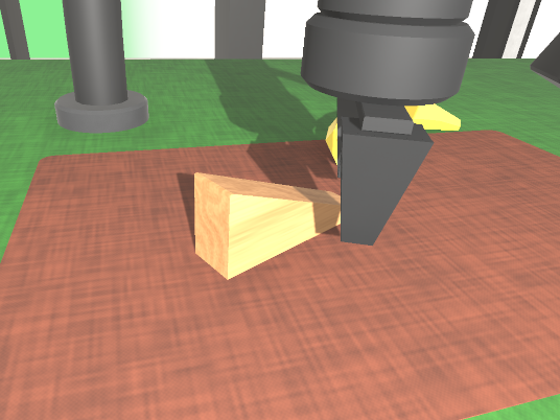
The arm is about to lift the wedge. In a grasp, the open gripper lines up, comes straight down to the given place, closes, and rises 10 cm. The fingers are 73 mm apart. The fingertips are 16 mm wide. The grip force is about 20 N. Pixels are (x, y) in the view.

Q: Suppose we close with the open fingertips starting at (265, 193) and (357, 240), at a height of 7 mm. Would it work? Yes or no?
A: Yes
